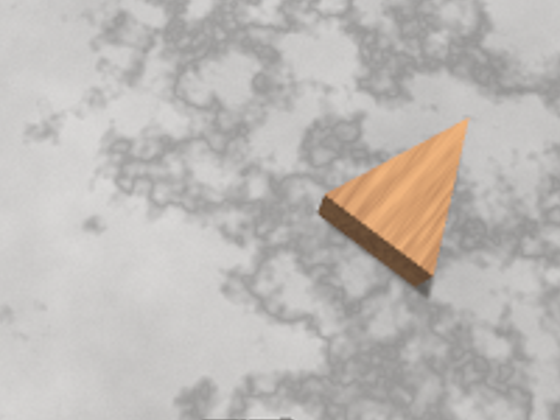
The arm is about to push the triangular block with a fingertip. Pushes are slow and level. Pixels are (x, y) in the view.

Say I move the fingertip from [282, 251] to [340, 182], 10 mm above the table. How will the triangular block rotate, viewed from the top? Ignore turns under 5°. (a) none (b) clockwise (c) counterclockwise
b
